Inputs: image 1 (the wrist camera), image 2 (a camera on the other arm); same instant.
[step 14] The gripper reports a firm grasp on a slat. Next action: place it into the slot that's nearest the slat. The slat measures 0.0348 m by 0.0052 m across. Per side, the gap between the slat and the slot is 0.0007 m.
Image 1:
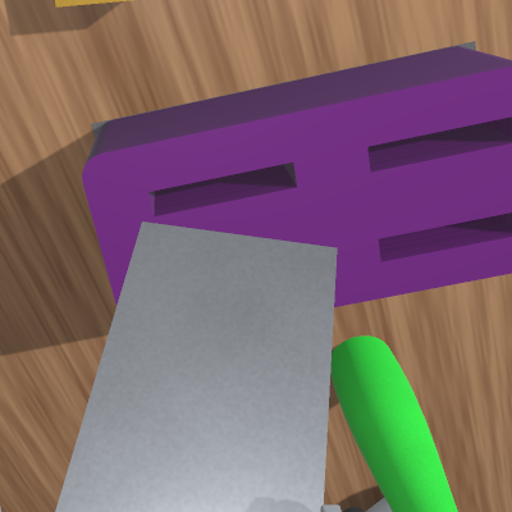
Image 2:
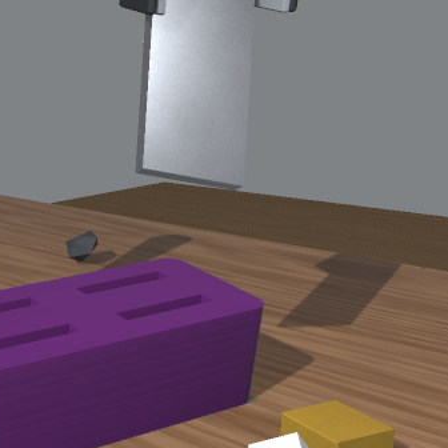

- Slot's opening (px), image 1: (222, 189)
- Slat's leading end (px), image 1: (236, 242)
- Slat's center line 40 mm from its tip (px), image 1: (197, 463)
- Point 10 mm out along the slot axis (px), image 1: (226, 203)
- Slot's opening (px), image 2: (165, 306)
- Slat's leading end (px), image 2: (190, 180)
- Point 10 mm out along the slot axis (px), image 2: (168, 278)
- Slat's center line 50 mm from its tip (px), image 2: (199, 22)
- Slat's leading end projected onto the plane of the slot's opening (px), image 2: (175, 311)
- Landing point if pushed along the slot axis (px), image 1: (217, 171)
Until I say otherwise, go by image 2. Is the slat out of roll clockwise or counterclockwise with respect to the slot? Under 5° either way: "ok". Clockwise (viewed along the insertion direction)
Clockwise
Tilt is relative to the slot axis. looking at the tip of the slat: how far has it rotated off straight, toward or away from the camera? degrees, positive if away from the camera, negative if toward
-32.3°
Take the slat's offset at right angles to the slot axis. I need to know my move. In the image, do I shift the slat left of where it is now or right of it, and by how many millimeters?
Left of it, 3.4 mm
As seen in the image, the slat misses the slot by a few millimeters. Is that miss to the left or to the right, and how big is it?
To the right, 3.4 mm
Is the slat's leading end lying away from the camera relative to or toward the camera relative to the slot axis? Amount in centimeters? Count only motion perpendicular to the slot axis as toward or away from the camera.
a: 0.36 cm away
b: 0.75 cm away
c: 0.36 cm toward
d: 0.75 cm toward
c
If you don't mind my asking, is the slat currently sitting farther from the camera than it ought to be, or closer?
closer
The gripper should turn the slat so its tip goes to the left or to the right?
So the tip goes to the left.
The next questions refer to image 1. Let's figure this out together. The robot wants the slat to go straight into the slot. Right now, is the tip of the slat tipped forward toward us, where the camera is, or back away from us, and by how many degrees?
Forward toward us, 26.2 degrees.
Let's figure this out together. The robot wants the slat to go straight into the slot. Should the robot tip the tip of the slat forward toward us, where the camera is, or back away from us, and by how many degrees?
Back away from us, 26.2 degrees.
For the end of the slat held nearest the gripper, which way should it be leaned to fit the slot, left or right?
right
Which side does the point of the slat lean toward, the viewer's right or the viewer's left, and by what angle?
The viewer's right, 19.7°
